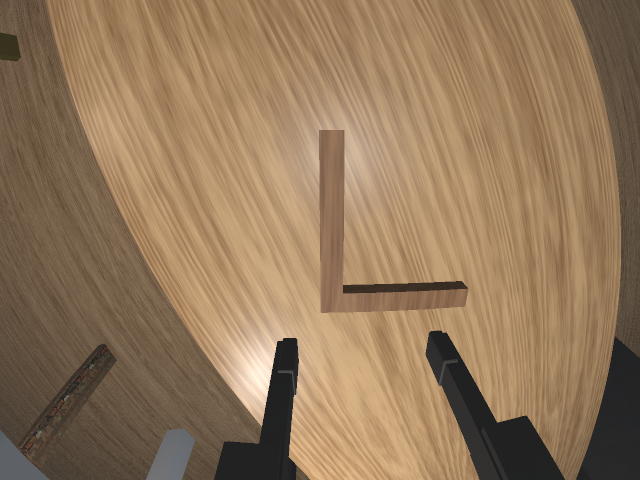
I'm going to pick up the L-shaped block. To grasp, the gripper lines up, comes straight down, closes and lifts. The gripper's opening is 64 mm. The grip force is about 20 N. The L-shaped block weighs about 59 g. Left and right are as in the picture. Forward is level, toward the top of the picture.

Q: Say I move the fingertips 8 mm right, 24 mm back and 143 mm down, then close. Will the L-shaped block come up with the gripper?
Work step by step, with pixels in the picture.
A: Open fingertips: (317, 274) and (386, 272)
Their height above the table: 7 mm
Way in: clear.
The fingers overlap it by 11 mm from their tips.
Width at the pads: 20 mm
Once gripped, the pads press on it head-on.
Weight: about 59 g
Center of mass: (365, 258), 35 mm horizontally from the middle of where it's gripped
The pads can hold that.
Answer: Yes.

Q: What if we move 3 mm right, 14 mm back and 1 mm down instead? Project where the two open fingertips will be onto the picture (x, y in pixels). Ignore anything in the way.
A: (305, 370) and (427, 363)

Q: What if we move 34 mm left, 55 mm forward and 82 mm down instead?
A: (252, 202) and (349, 199)
